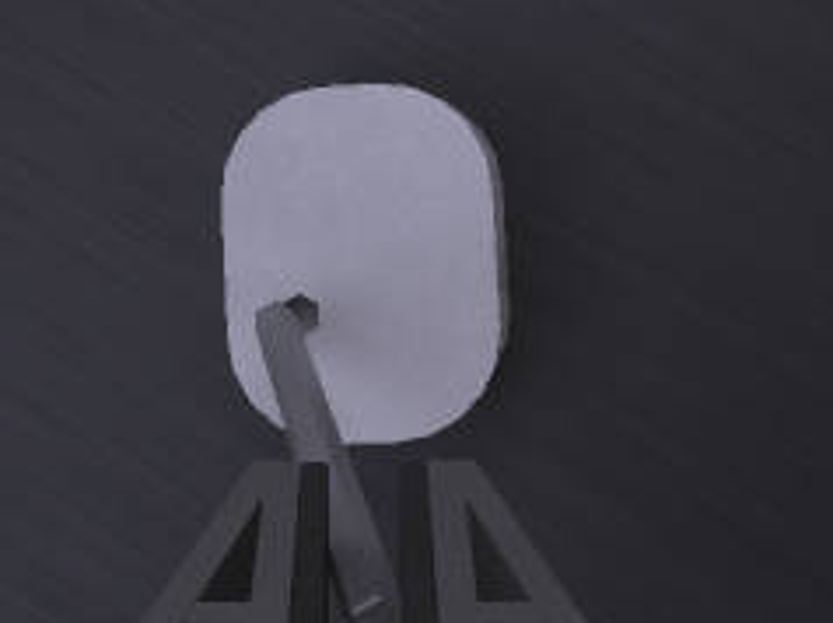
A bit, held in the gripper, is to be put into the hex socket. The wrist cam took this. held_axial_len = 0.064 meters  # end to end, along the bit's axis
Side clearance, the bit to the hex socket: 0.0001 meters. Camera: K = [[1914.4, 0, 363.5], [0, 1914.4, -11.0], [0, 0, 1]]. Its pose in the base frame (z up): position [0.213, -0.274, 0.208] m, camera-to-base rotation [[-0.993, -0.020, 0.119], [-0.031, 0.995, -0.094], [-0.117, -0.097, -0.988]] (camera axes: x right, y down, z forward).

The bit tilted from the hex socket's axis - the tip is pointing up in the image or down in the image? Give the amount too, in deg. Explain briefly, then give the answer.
Tip at (274, 320)
50 mm back along its center line: (346, 533)
If it were straight, that would be at (157, 373)
The difference has a component of 162.6 px down in the image
At about 14.62 px/mm, that's 162.6 / 14.62 = 11.1 mm
Its rear end leans asin(11.1 / 50) = 13° that way, so its tip points up in the image
So: 13° up

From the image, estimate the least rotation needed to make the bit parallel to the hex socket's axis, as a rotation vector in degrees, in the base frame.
[13, 16, 0]

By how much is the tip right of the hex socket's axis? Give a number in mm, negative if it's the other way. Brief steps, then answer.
Tip at (274, 320), hex socket at (299, 315)
Gap along the axis ≈ 0.7 mm
Pushed straight in, it lands at (275, 319)
Its miss has a component of 23.9 px left
Scale that way ≈ 10.33 px/mm
Offset = 23.9 / 10.33 = 2.3 mm
So: -2.3

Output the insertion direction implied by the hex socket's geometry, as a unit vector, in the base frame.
[0.00, 0.00, -1.00]

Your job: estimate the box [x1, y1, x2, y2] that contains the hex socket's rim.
[279, 294, 319, 337]
